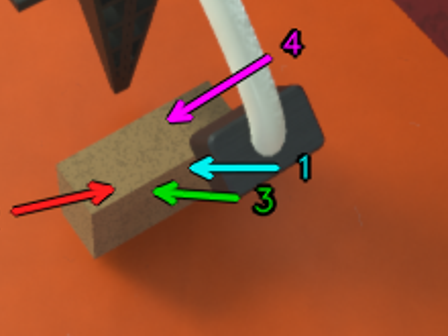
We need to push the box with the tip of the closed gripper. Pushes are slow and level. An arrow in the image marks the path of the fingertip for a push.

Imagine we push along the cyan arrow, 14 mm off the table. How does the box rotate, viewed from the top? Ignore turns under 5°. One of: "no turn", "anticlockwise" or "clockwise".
anticlockwise
